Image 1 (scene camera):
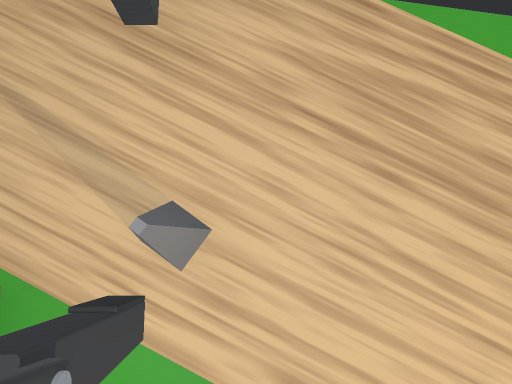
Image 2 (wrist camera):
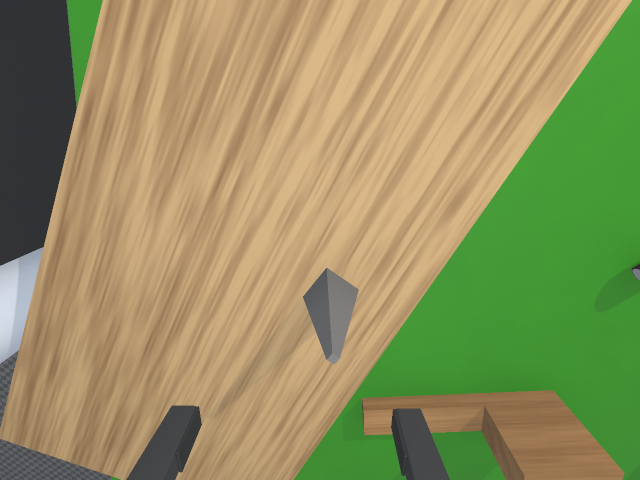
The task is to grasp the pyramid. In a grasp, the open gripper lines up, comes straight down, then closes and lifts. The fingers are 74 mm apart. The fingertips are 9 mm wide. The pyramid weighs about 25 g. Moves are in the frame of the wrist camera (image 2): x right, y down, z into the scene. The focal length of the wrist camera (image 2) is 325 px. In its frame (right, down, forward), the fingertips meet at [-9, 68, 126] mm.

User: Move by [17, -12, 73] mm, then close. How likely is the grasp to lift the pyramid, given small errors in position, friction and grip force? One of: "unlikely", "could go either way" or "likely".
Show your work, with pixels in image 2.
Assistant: Open fingertips: [272, 331] and [392, 332]
Their height above the table: 50 mm
Way in: clear.
The fingers overlap it by 24 mm from their tips.
Width at the pads: 18 mm
Once gripped, the pads press on it about 15° from head-on.
Weight: about 25 g
Center of mass: [331, 308], 1 mm horizontally from the middle of where it's gripped
The pads can hold that.
Answer: likely

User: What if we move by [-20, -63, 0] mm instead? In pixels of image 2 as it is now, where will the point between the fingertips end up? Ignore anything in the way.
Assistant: [243, 253]

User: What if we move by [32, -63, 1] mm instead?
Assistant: [377, 254]

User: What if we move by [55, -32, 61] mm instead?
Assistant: [399, 303]

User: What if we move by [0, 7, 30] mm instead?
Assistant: [300, 397]

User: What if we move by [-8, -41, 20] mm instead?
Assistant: [282, 300]

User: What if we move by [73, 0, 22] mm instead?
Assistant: [459, 390]

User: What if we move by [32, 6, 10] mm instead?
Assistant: [375, 419]

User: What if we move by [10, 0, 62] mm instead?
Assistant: [321, 358]
